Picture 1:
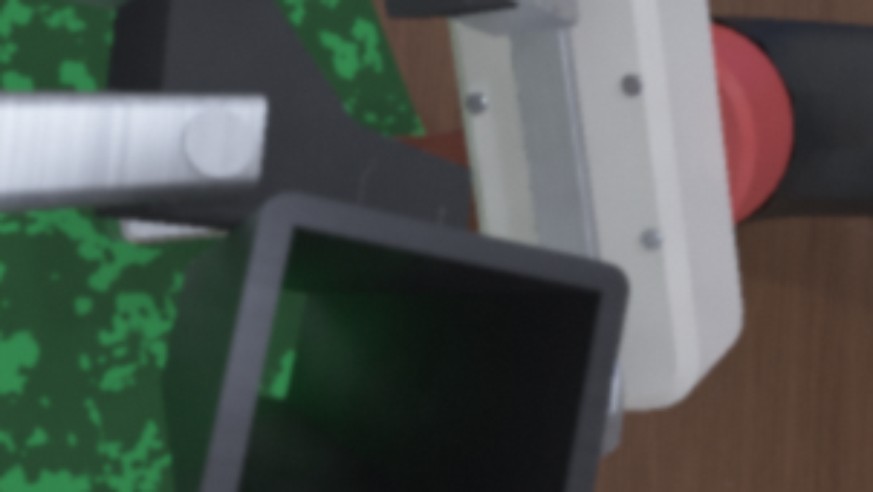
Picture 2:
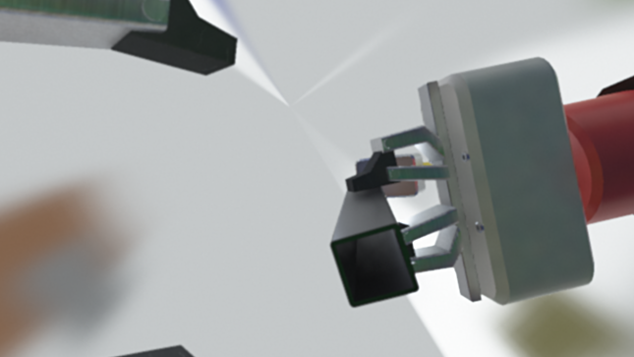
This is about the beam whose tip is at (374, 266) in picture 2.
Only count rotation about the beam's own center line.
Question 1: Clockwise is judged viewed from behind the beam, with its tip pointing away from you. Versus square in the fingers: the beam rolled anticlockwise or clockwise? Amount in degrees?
Clockwise, 6°

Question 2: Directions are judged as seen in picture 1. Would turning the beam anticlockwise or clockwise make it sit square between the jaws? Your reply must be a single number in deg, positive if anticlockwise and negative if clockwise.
6

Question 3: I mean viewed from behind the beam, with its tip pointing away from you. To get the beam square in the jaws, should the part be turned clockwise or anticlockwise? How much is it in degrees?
Anticlockwise, 6°
